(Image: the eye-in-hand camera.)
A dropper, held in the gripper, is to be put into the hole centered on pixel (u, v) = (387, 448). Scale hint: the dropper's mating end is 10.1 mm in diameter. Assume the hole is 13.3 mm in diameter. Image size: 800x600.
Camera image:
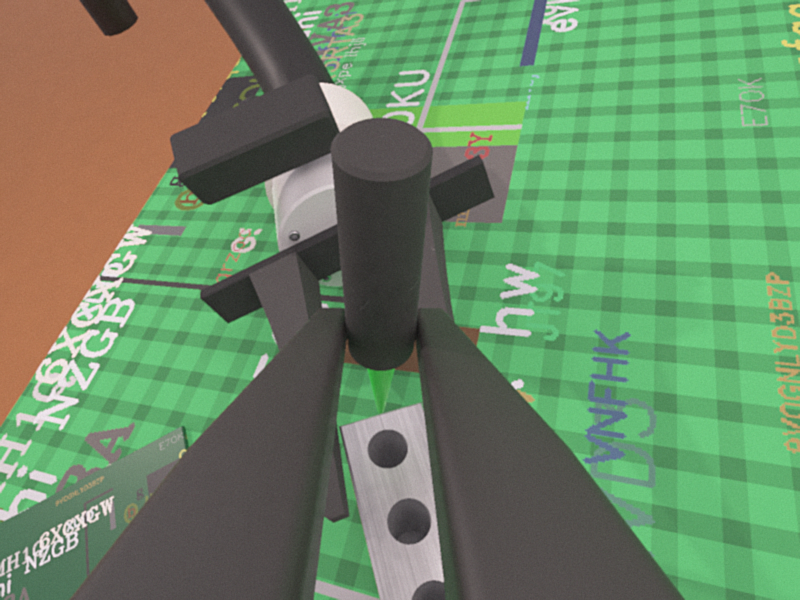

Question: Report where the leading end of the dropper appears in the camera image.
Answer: (380, 410)
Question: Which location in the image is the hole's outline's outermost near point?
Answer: (391, 468)
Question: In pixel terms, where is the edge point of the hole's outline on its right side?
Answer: (407, 444)
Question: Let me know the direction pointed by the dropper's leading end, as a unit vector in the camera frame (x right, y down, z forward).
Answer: [-0.03, 0.61, 0.79]
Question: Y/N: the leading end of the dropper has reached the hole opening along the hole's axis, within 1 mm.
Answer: No
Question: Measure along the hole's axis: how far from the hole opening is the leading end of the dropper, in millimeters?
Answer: 8.7 mm
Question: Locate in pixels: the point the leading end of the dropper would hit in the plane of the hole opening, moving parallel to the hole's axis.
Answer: (382, 422)
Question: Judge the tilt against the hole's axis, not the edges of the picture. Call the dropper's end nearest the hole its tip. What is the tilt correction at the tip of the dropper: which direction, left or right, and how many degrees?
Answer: Right, 4°
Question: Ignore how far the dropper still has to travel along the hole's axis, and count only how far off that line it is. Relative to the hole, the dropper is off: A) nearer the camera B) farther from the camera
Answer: B
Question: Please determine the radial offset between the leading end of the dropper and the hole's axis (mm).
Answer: 9.3 mm
